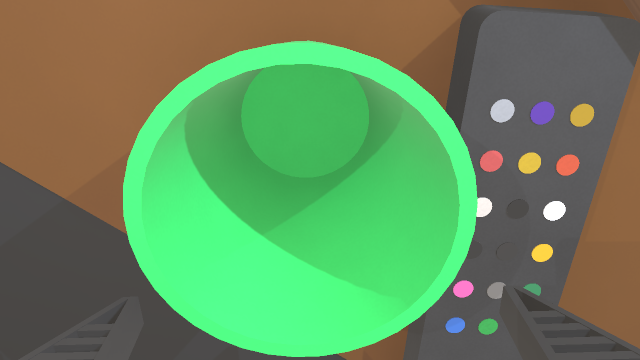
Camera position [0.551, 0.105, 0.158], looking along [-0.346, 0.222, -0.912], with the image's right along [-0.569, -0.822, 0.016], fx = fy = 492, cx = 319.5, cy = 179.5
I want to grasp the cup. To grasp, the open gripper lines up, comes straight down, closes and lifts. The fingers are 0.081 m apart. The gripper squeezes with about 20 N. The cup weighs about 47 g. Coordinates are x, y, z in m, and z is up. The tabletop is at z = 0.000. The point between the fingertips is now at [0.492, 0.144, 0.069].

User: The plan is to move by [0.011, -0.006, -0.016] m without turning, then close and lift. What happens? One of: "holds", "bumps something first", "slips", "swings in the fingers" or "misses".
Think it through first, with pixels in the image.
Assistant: Open fingertips: [150, 227] and [482, 217]
Their height above the table: 0.053 m
Way in: clear.
The fingers overlap it by 0.020 m from their tips.
Width at the pads: 0.067 m
Once gripped, the pads press on it about 10° from head-on.
Weight: about 47 g
Center of mass: [304, 152], 0.011 m horizontally from the middle of where it's gripped
The pads can hold that.
Answer: holds

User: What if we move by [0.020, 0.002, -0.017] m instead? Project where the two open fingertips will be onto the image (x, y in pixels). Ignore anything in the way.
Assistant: [100, 214] and [434, 205]

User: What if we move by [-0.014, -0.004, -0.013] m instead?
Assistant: [208, 305] and [523, 296]
